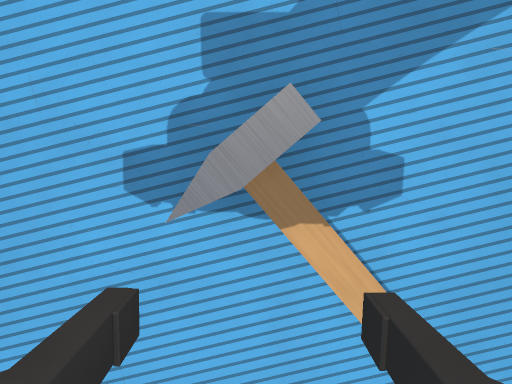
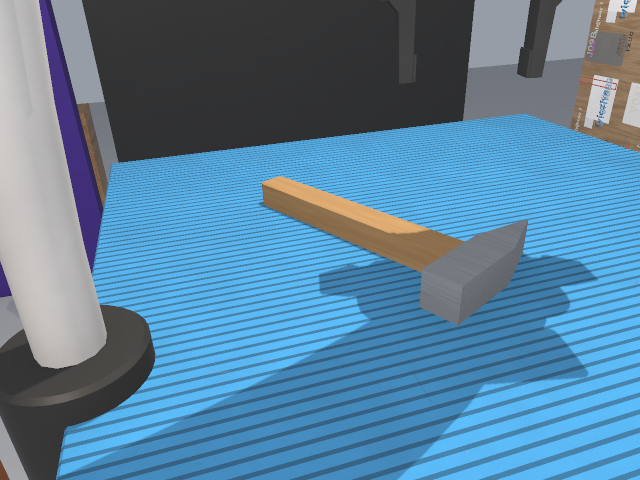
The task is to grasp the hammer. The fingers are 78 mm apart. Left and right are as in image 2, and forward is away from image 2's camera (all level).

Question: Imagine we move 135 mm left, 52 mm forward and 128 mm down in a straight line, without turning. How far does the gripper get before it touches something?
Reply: About 178 mm
